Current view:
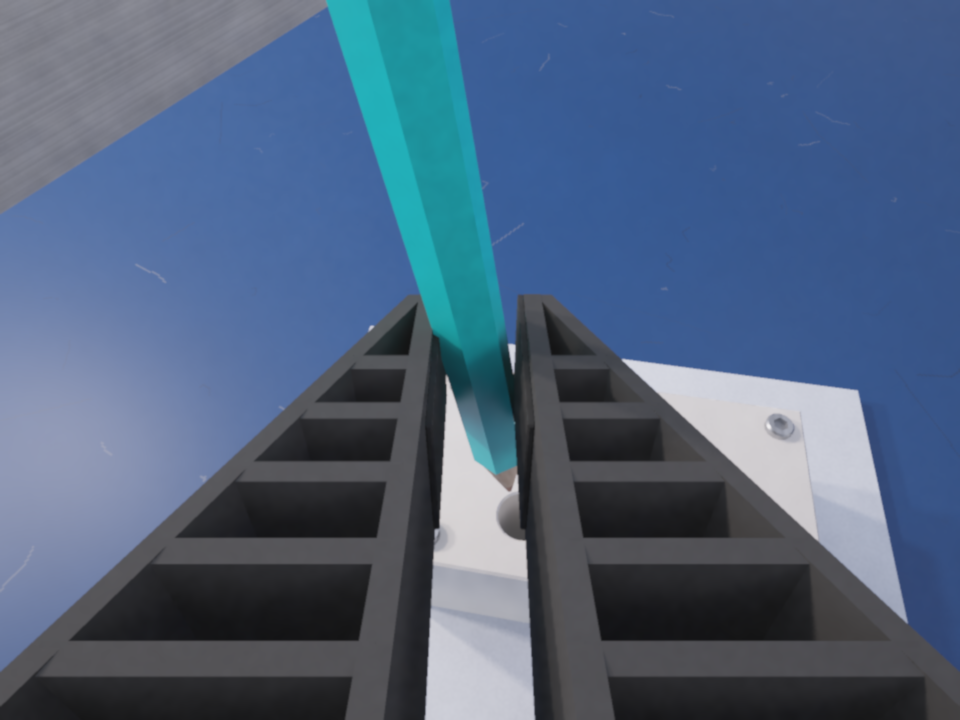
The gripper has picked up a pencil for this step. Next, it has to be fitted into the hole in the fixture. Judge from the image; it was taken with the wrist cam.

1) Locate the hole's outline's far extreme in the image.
(524, 492)

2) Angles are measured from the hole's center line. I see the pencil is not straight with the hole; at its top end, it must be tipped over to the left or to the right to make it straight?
It must be tipped to the right.

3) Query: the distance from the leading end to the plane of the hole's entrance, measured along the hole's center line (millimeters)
11.5

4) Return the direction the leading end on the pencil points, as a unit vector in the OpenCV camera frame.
[0.14, 0.58, 0.80]

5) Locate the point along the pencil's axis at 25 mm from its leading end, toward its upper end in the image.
(492, 419)

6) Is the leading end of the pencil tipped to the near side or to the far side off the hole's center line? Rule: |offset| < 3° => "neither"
neither

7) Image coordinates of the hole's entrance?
(522, 515)

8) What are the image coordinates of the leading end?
(509, 489)

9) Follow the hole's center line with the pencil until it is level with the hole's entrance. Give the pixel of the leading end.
(507, 514)

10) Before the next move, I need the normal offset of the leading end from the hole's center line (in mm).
3.0
